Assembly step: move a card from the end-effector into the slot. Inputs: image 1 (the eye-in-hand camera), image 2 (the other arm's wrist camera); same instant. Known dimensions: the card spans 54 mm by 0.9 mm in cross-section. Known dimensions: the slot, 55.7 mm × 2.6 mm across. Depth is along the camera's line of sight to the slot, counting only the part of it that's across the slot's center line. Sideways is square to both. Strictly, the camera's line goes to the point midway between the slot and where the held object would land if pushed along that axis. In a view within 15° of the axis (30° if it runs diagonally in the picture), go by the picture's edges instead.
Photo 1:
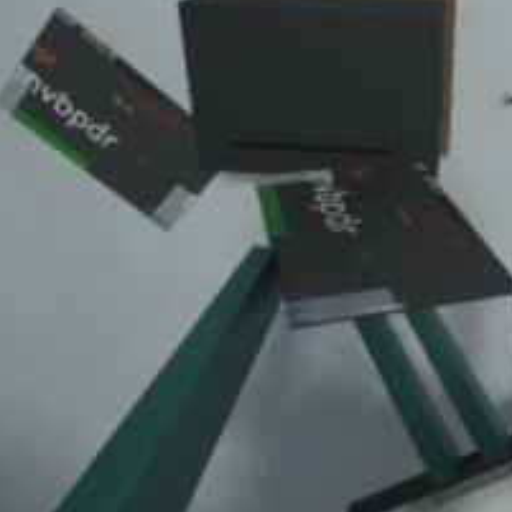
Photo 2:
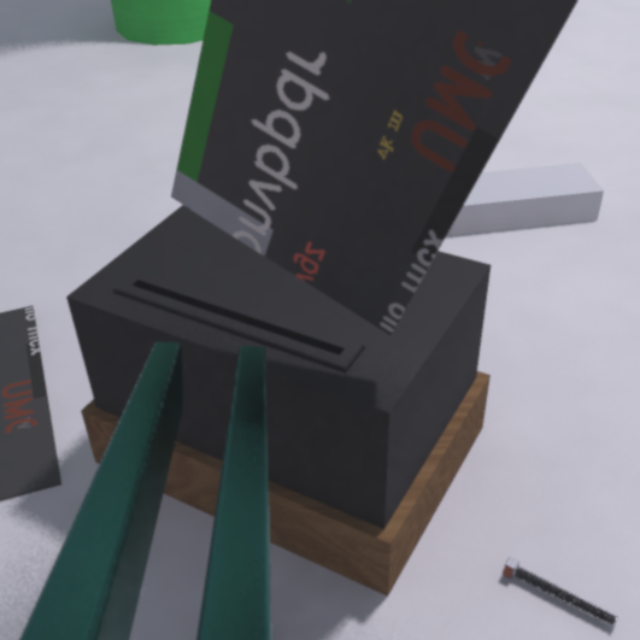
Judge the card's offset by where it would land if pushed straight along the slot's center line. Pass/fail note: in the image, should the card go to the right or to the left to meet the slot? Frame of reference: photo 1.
To the left
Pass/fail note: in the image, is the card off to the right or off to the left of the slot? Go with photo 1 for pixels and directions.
Off to the right
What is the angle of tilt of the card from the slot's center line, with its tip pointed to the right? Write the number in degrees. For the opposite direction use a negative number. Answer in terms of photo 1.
-18
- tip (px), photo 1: (340, 169)
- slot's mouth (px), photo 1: (310, 148)
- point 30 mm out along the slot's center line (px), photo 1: (289, 181)
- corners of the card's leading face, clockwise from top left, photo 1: (258, 175), (416, 161), (416, 164), (258, 178)
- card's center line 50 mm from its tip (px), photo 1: (375, 238)
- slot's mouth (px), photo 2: (232, 314)
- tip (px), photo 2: (278, 264)
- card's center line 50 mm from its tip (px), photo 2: (356, 49)
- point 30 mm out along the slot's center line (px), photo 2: (218, 197)
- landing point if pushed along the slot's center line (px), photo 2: (283, 332)
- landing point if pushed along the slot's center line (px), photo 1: (349, 150)
